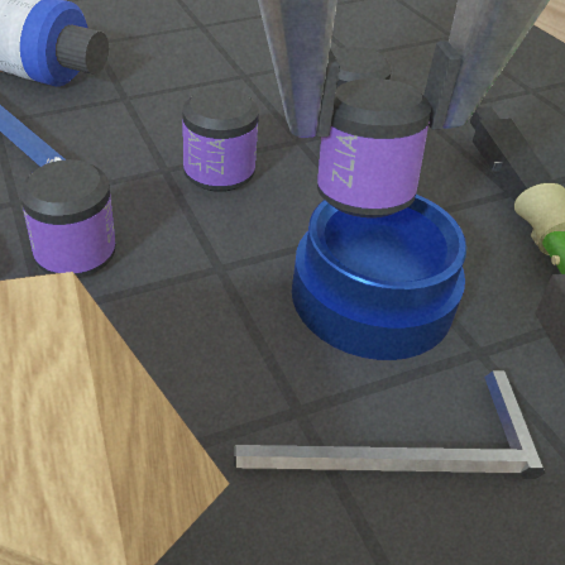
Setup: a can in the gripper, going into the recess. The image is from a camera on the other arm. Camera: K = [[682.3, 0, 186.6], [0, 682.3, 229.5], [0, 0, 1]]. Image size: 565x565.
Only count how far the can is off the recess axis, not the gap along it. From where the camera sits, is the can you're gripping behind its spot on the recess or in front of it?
Behind
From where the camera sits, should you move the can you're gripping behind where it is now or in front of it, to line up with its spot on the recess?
In front
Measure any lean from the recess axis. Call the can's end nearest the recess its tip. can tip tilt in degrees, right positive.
4
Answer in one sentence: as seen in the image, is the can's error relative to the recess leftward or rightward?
Its error is leftward.
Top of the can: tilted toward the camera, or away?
Away
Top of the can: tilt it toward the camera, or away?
Toward
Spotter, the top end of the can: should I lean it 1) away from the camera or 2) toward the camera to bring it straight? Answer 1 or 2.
2
